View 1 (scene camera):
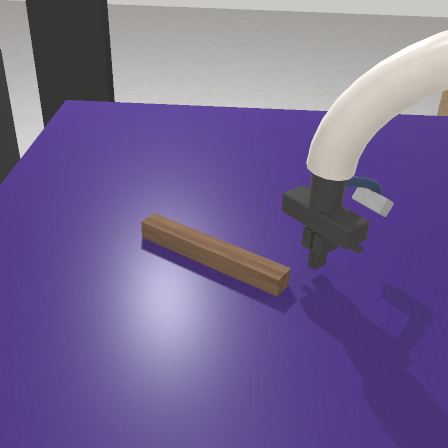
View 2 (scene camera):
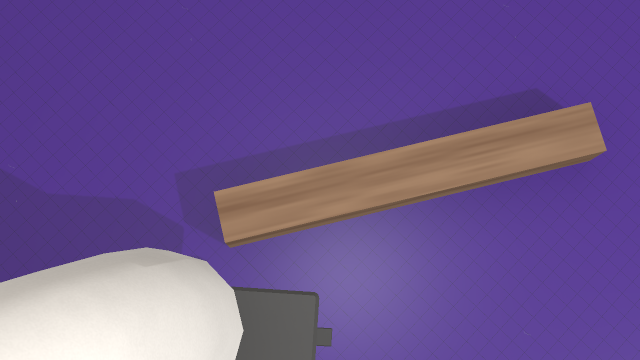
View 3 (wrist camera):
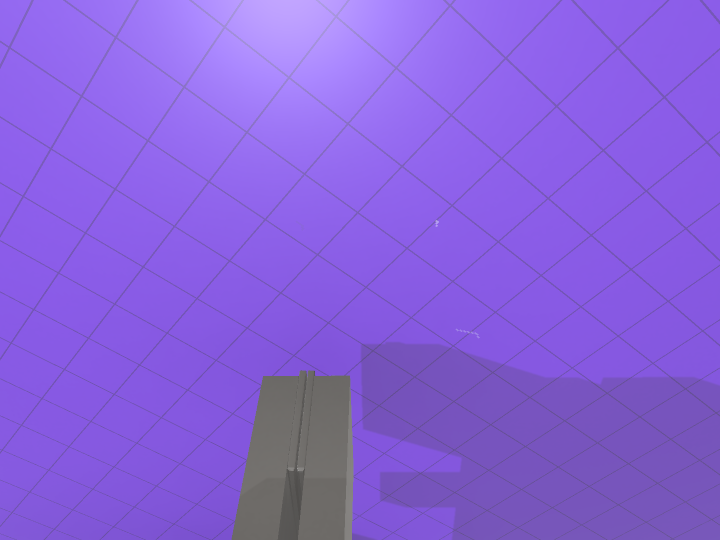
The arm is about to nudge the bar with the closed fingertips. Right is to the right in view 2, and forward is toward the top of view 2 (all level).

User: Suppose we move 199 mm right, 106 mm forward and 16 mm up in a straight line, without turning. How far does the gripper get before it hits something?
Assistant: About 138 mm
